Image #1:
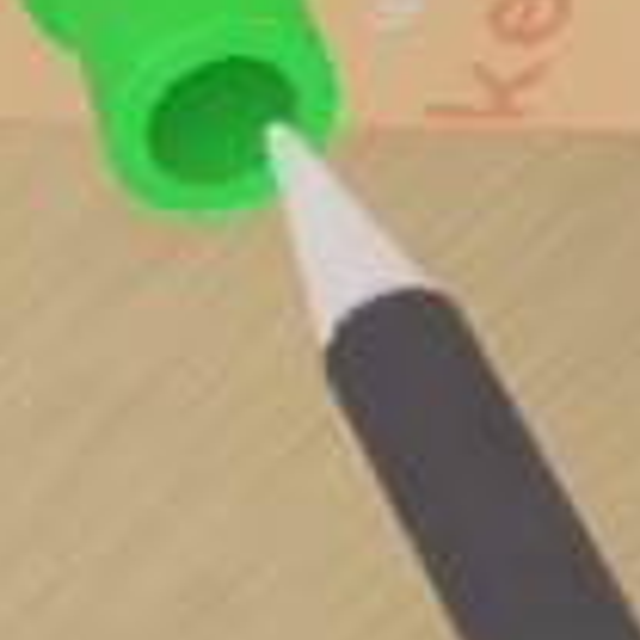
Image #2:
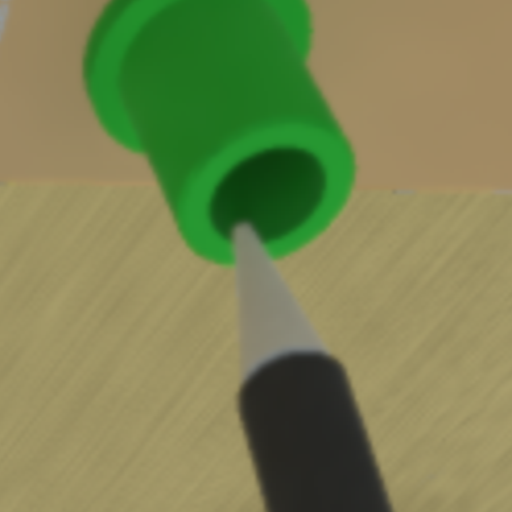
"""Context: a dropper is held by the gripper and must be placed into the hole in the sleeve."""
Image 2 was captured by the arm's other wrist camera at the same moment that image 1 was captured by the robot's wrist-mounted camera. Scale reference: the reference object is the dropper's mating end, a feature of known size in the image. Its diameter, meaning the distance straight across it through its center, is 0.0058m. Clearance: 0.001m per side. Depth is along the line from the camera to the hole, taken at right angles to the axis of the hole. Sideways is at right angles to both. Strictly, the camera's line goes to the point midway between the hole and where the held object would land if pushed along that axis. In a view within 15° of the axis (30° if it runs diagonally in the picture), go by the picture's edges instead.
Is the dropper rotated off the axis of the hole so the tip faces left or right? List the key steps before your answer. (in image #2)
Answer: Tip at (242, 231)
20 mm back along its center line: (298, 414)
If it were straight, that would be at (328, 412)
The difference has a component of 27.8 px left
At about 17.76 px/mm, that's 27.8 / 17.76 = 1.6 mm
Its tail end leans asin(1.6 / 20) = 5° that way, so its tip points right
So: right
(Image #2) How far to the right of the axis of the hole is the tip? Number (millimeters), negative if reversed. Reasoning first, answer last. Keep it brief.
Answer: Tip at (242, 231), hole at (267, 196)
Gap along the axis ≈ 2.5 mm
Pushed straight in, it lands at (232, 210)
Its miss has a component of 37.2 px left
Scale that way ≈ 16.19 px/mm
Offset = 37.2 / 16.19 = 2.3 mm
So: -2.3
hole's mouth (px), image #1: (221, 122)
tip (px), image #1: (276, 131)
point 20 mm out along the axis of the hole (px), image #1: (306, 363)
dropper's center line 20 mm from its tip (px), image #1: (408, 373)
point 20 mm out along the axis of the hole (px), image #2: (355, 374)
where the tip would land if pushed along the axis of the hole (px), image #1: (266, 104)
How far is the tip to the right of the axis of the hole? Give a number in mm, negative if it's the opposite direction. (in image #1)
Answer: 2.3
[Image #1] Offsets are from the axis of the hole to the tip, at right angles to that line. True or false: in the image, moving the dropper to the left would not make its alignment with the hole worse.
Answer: True
